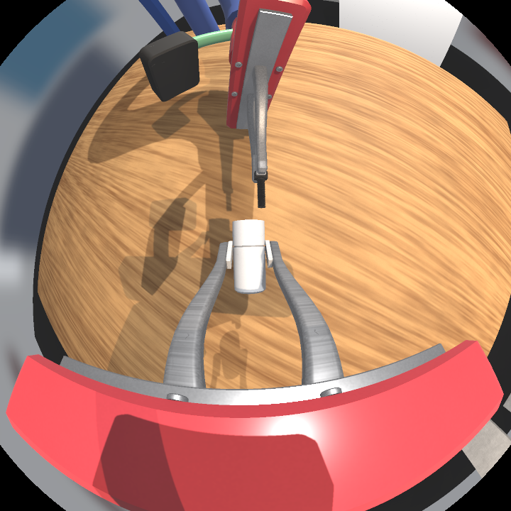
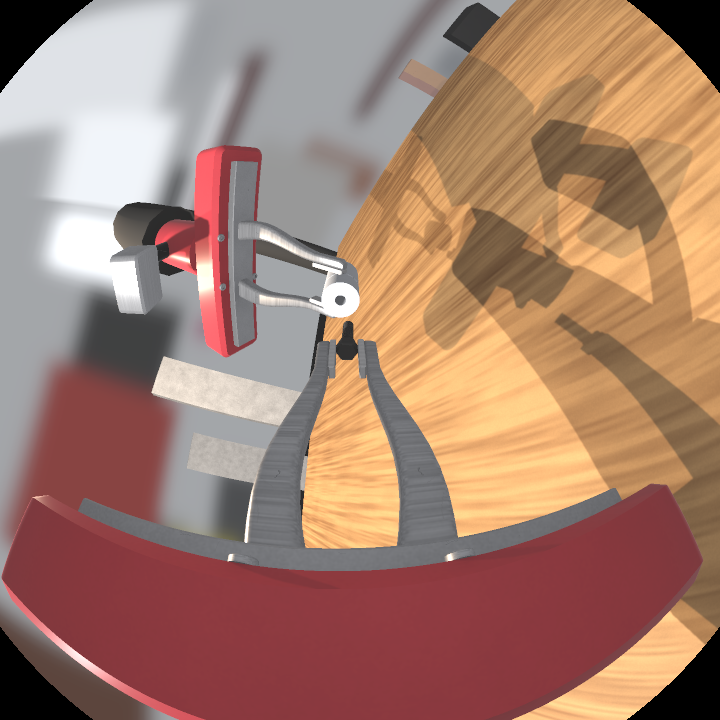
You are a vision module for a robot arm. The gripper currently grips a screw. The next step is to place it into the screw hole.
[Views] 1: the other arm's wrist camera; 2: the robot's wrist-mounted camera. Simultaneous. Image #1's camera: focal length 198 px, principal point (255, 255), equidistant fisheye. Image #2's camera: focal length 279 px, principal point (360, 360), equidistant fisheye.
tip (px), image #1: (261, 207)
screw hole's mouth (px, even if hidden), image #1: (248, 221)
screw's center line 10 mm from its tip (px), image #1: (261, 191)
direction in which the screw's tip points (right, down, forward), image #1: [0.02, 1.00, 0.08]
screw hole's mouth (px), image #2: (340, 300)
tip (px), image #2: (348, 325)
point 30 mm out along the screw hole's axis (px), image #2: (337, 331)
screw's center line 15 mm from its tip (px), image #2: (347, 342)
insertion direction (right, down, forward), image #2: [-0.03, -0.57, 0.82]
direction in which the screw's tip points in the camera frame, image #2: [-0.01, -0.57, 0.82]
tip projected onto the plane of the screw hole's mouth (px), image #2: (348, 316)
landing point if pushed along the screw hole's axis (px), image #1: (262, 222)

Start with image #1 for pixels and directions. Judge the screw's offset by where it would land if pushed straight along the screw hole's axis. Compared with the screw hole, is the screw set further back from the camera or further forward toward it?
Further back

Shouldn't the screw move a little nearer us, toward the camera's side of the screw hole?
Yes
